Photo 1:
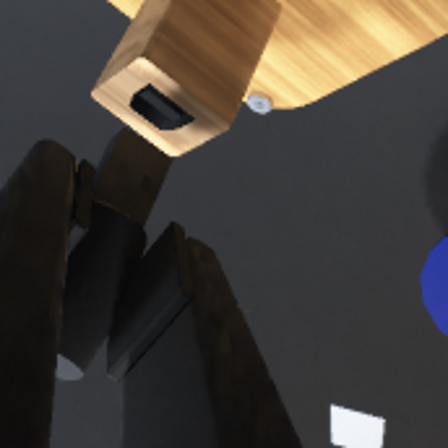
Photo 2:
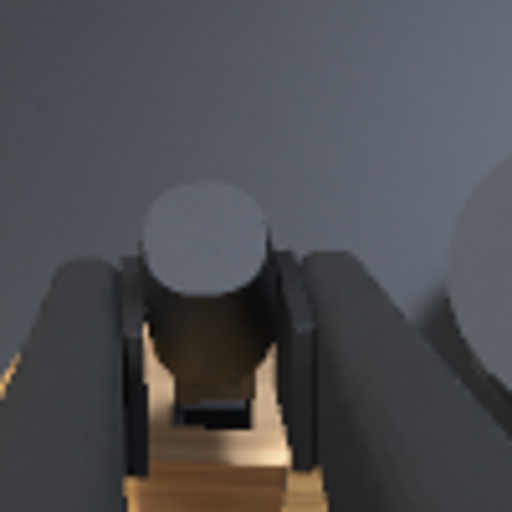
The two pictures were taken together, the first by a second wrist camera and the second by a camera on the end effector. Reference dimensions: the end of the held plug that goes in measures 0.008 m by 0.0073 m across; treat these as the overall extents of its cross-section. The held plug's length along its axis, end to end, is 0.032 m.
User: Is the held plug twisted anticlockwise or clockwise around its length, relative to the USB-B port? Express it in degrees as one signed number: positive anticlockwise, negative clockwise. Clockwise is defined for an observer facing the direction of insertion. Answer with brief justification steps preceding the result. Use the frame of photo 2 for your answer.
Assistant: Across its tip, its midline runs from (174, 371) to (254, 366)
Matched to the USB-B port, that would run from (174, 368) to (255, 370)
So it's rolled about 5° anticlockwise
Answer: 5
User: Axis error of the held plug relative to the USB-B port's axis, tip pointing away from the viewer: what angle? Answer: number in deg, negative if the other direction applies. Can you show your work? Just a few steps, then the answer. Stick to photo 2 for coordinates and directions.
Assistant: If it were straight, the held plug would be seen about 21° from end-on
It's seen about 21° from end-on
Its tail end leans 21 - 21 = 0°
Answer: 0
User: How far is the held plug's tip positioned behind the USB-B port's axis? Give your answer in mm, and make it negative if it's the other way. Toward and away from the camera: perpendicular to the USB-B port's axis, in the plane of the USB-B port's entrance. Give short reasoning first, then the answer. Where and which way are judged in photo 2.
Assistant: Photo 2: tip at (214, 369), USB-B port at (213, 394)
Photo 1: tip at (137, 150), USB-B port at (158, 110)
Let g be the gap along the axis, d the offset away from photo 2's camera, and s the offset to the right in photo 2
s ≈ 0.0 mm
In photo 2 it looks 2.6 mm out along the axis: 0.35 g + 0.94 d = 2.6
In photo 1 it looks 6.2 mm out along the axis: 0.84 g + 0.52 d - 0.17 s = 6.2
Solving: g = 7.4 mm, d = 0.0 mm
Answer: 0.0
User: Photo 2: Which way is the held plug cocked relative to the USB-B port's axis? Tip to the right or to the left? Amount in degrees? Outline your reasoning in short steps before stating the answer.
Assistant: Tip at (214, 369)
30 mm back along its center line: (205, 248)
If it were straight, that would be at (219, 244)
The difference has a component of 13.3 px to the left
At about 11.7 px/mm, that's 13.3 / 11.7 = 1.1 mm
Its tail end leans asin(1.1 / 30) = 2° that way, so its tip points to the right
Answer: 2 deg right
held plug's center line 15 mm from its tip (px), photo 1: (95, 242)
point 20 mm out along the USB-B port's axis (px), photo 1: (99, 225)
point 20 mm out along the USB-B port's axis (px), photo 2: (216, 321)
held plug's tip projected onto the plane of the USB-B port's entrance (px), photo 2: (214, 394)
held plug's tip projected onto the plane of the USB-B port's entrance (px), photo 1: (158, 110)
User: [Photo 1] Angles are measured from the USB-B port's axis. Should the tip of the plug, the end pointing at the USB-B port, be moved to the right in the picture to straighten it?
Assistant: Yes
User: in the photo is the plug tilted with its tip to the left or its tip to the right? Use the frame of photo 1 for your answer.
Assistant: left
